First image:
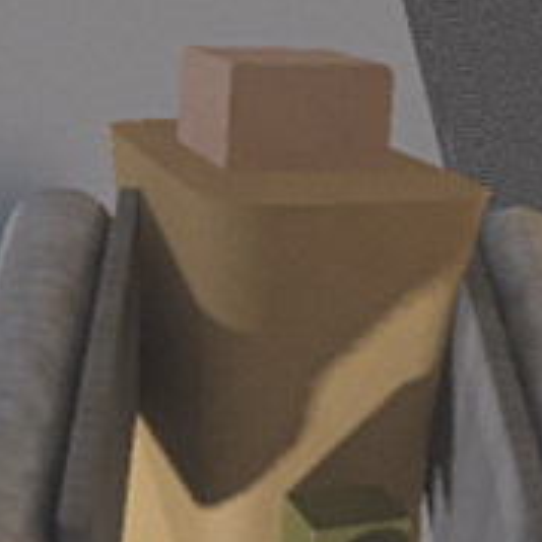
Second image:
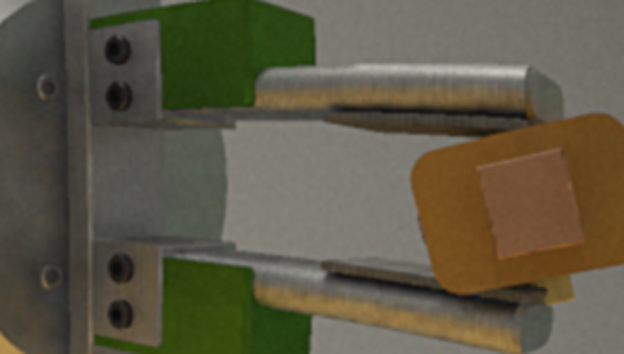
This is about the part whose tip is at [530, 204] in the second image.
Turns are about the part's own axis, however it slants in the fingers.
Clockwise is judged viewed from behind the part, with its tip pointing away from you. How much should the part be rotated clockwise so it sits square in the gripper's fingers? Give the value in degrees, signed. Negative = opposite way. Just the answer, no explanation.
-18
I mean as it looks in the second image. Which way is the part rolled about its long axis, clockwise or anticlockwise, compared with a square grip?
anticlockwise
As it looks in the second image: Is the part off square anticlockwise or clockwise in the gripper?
anticlockwise
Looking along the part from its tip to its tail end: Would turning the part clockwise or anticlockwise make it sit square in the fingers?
clockwise
